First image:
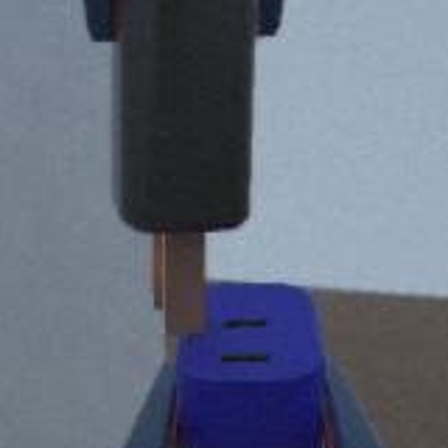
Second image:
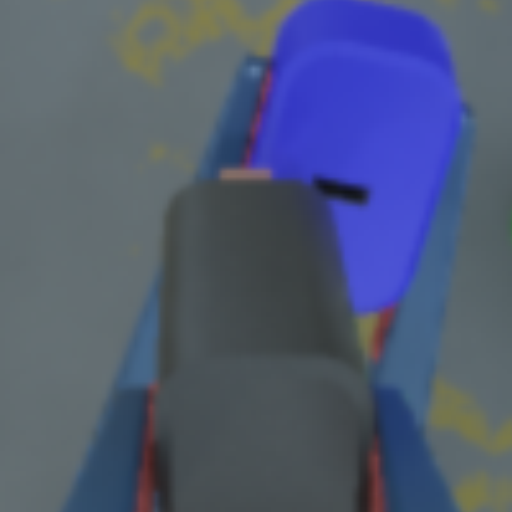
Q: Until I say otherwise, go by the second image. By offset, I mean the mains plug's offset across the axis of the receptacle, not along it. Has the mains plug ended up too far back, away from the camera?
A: No

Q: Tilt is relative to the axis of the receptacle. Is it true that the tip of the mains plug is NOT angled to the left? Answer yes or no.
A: no

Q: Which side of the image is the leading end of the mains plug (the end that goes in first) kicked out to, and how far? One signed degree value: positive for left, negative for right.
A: 3°

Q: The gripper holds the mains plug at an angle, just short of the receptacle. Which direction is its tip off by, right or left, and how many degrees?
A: Left, 3 degrees

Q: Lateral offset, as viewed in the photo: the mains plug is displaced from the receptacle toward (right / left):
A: Left

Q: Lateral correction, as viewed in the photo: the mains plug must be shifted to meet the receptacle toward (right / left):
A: Right

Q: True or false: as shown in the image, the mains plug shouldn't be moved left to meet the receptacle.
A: True

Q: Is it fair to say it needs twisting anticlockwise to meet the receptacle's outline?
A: No

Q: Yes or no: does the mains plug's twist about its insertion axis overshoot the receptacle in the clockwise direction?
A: No

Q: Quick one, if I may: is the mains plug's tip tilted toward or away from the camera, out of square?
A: Away
